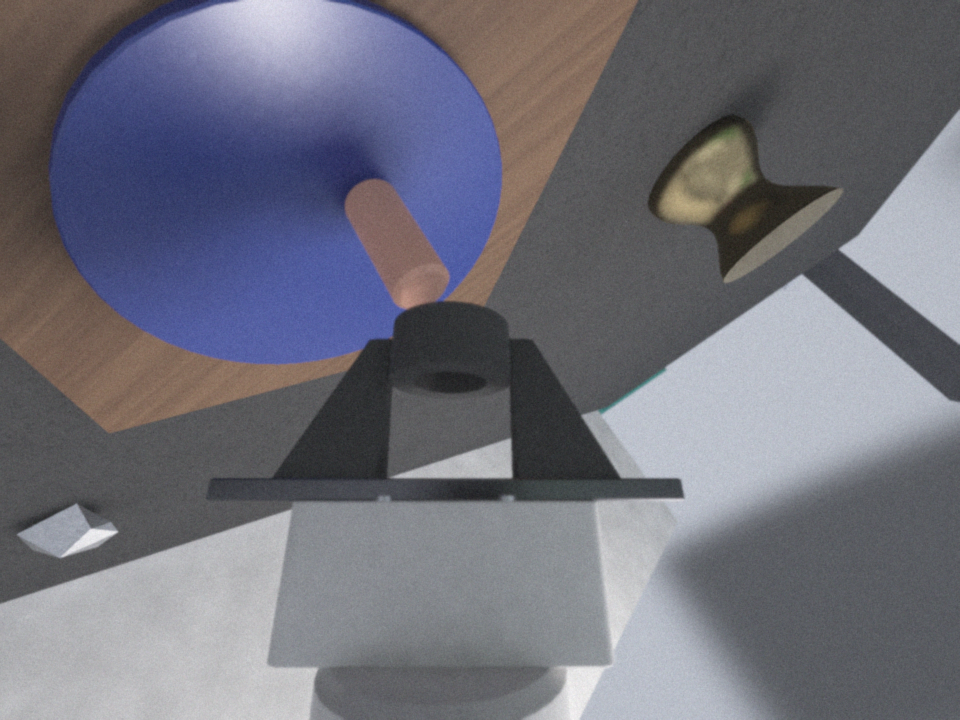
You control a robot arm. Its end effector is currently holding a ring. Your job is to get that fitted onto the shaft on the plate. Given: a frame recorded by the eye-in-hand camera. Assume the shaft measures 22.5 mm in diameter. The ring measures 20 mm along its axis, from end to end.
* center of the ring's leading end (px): (451, 329)
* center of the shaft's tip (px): (424, 291)
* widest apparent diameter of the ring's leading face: 115 px
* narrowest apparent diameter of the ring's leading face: 50 px
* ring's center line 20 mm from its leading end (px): (450, 383)
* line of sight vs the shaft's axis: 55 degrees
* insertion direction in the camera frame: [-0.48, -0.79, 0.37]
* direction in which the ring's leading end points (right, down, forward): [0.00, -0.94, 0.35]
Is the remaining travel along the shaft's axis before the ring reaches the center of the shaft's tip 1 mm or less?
no
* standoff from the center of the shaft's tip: 16 mm
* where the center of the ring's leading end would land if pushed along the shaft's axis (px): (431, 295)
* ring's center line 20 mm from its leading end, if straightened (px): (479, 374)
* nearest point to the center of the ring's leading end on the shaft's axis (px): (444, 326)
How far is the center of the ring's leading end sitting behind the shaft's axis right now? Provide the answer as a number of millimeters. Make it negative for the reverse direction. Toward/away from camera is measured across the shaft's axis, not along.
5
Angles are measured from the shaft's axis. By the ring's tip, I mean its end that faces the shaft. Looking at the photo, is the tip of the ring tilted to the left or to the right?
To the right.
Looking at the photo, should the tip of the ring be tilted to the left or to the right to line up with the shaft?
To the left.
